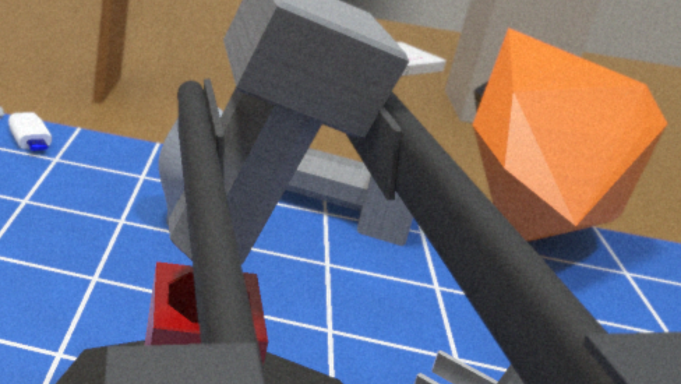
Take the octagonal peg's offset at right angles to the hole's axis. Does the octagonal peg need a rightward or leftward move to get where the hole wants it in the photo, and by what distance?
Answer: Rightward, 3.2 mm
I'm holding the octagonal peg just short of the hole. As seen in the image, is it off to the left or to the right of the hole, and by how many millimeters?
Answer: To the left, 3.2 mm
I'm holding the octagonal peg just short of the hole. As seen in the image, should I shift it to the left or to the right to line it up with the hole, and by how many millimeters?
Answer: To the right, 3.2 mm
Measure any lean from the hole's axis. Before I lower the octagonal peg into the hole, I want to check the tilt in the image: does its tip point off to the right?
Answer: No
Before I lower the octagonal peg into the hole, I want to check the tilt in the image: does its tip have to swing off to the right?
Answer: Yes
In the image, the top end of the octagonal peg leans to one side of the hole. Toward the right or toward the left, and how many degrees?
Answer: Toward the right, 16°
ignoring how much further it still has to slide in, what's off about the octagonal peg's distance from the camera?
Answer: it's too far
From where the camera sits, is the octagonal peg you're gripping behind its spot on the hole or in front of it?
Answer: Behind
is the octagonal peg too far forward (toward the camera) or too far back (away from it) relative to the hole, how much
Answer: too far back, 4.6 mm
